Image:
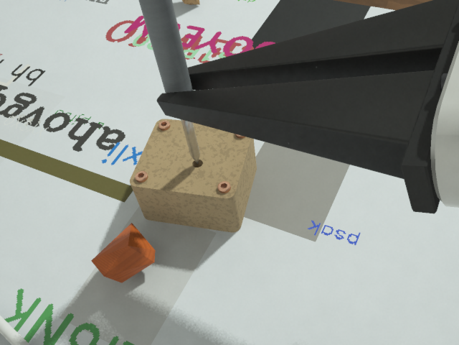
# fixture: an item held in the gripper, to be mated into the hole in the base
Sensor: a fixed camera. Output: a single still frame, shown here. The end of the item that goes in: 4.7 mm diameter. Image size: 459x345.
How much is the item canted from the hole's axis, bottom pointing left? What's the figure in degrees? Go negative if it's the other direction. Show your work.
Bottom at [197, 163]
50 mm back along its center line: [177, 85]
If it were straight, that would be at [177, 82]
The difference has a component of 1.0 px left
At about 2.49 px/mm, that's 1.0 / 2.49 = 0.4 mm
Its rear end leans asin(0.4 / 50) = 0° that way
Answer: 0
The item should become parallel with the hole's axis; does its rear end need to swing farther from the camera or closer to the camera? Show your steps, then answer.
If it were straight, the item would be seen about 42° from end-on
It's seen about 40° from end-on
Its rear end leans 42 - 40 = 2° closer to the camera, so its bottom points farther from the camera
Answer: farther
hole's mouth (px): [197, 163]
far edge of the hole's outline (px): [196, 159]
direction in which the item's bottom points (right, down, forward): [0.11, 0.60, 0.79]
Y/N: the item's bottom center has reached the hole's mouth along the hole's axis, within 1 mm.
yes
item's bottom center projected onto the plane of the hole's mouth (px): [197, 163]
